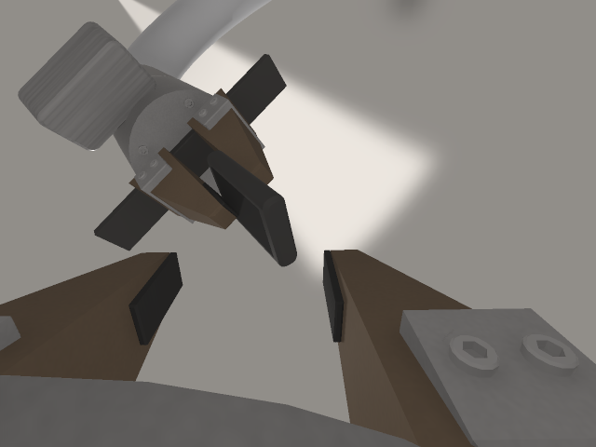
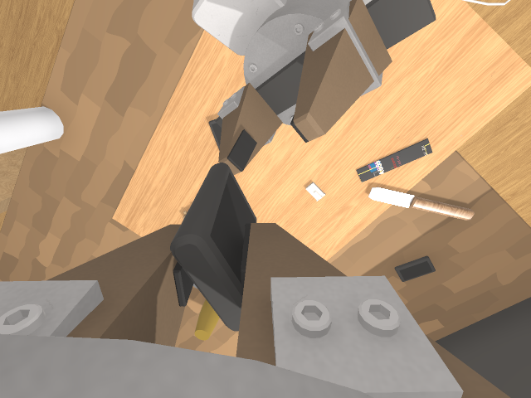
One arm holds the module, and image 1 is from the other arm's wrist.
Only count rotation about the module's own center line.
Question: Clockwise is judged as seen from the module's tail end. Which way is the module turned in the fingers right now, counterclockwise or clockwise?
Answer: Counterclockwise
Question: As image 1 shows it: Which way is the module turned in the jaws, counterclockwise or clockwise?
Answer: Clockwise
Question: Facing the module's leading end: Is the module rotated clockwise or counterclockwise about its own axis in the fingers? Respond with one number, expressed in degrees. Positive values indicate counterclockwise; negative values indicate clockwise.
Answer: -23.7
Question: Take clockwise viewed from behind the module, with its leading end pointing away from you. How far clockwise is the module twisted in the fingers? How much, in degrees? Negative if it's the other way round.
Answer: -23.7
